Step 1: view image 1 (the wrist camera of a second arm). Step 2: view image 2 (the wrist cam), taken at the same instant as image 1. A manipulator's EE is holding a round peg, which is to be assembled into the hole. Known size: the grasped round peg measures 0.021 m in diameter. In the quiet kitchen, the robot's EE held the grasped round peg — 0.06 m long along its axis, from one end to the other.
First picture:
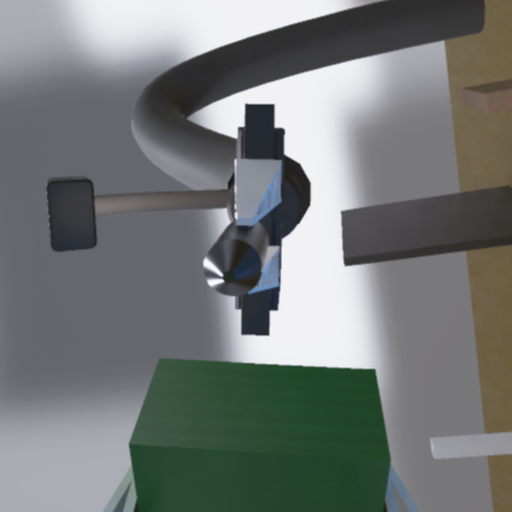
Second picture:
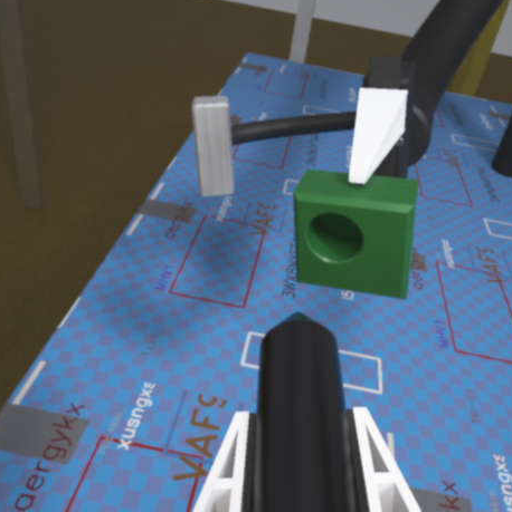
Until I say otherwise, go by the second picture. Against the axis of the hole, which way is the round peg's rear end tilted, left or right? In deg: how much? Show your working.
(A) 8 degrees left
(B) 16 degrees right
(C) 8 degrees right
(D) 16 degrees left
Leading end at (297, 317)
50 mm back along its center line: (304, 490)
If it were straight, that would be at (230, 482)
The difference has a component of 71.6 px right
At about 5.03 px/mm, that's 71.6 / 5.03 = 14.2 mm
Its rear end leans asin(14.2 / 50) = 16° that way, so its leading end points left
So: B
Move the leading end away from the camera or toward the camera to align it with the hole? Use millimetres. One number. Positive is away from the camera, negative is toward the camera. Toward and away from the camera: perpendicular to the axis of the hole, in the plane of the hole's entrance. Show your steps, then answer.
The second picture: leading end at (297, 317), hole at (333, 238)
The first picture: leading end at (228, 277), hole at (246, 414)
Let g be the gap along the axis, d the offset away from the second picture's camera, and s the offset to the right in the second picture
s ≈ -1.3 mm
In the second picture it looks 25.1 mm out along the axis: 0.58 g + 0.81 d = 25.1
In the first picture it looks -11.6 mm across the axis (right is positive): 0.91 d + 0.41 s = -11.6
Solving: g = 60.3 mm, d = -12.2 mm
So: 12.2
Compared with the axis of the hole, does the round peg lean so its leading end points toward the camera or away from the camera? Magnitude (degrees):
away, 6 degrees
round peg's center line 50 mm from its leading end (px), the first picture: (242, 246)
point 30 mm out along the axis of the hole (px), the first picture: (256, 331)
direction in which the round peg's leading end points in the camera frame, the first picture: [-0.06, 0.14, -0.99]
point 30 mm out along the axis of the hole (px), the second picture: (315, 284)
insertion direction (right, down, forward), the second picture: [0.29, -0.44, 0.85]
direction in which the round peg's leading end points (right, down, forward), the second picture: [-0.02, -0.44, 0.90]
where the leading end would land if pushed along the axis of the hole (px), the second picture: (340, 214)
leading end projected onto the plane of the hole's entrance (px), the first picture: (195, 419)
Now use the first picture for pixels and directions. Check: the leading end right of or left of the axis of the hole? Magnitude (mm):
left, 11.4 mm
